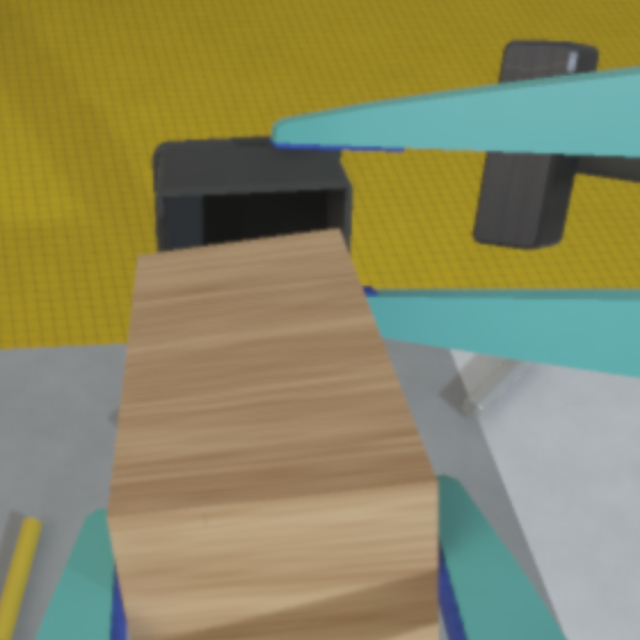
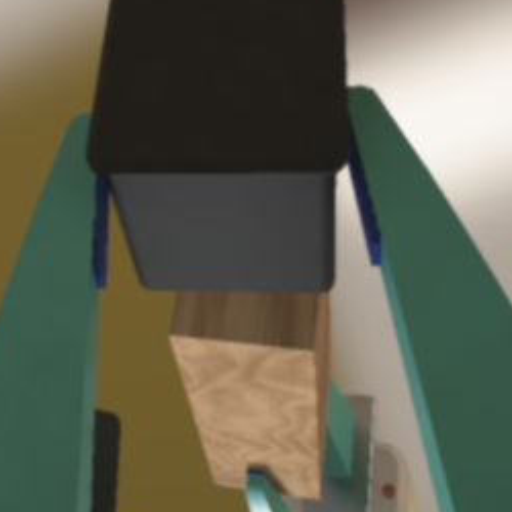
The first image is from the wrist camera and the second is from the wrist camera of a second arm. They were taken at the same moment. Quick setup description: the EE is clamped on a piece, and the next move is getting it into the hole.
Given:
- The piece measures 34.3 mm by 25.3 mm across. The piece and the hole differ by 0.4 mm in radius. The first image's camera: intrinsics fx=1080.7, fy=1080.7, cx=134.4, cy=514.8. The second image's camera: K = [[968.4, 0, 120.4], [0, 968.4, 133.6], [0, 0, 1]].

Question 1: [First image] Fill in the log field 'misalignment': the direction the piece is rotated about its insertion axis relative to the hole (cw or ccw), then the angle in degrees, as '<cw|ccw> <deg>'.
ccw 5

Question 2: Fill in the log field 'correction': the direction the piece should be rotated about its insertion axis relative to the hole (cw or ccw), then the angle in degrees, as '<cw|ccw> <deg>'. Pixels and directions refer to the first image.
cw 5

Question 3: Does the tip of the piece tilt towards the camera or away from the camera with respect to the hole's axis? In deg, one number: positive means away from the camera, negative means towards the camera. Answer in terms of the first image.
0

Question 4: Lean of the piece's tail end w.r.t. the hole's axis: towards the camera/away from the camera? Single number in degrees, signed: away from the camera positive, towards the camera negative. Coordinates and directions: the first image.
0
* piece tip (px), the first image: (244, 312)
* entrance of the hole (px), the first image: (254, 258)
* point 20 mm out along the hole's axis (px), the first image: (259, 293)
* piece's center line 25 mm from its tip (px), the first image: (251, 371)
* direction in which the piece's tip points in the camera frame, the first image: [0.04, -0.53, 0.85]
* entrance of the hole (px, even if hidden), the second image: (239, 184)
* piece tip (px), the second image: (251, 256)
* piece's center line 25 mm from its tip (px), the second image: (260, 317)
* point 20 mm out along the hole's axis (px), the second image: (247, 248)
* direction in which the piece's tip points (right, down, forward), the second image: [-0.17, -0.59, -0.79]
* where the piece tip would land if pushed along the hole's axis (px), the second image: (240, 168)
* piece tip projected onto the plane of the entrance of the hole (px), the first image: (238, 259)

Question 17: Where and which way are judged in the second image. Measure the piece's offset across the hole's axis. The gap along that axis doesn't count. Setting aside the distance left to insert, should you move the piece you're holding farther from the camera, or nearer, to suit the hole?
Nearer

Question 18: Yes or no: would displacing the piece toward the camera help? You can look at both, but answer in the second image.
Yes
